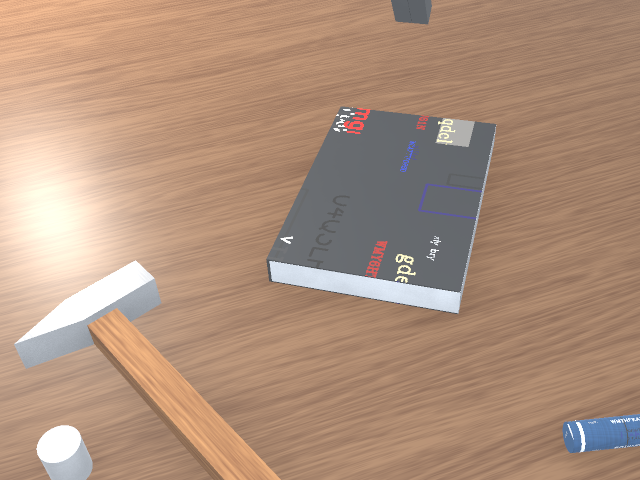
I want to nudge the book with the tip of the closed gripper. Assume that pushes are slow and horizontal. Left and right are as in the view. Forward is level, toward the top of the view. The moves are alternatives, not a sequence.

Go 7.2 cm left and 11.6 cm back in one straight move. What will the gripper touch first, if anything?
Nothing

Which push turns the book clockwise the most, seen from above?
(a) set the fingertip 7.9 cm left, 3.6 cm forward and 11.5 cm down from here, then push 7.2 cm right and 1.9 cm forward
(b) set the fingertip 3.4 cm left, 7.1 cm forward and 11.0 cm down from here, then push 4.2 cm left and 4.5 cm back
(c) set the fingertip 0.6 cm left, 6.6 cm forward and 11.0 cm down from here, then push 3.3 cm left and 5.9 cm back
(a)

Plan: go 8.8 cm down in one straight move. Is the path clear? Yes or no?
Yes

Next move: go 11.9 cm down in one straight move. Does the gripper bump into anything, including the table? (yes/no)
yes

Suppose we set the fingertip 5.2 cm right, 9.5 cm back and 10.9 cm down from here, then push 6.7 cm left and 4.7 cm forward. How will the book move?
It slides along with almost no turn.

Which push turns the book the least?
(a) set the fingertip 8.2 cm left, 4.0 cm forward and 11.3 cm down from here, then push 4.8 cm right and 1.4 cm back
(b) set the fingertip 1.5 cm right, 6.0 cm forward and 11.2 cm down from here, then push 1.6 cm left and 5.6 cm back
(b)

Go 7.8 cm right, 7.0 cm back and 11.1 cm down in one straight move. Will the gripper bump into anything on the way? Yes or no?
No

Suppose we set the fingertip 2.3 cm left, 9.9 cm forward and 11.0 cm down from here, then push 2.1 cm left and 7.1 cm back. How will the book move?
It slides, and turns counterclockwise by about 5° (seen from above).

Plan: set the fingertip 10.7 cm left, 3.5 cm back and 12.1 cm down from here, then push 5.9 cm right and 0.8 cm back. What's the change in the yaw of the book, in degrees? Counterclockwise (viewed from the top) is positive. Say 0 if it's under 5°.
0
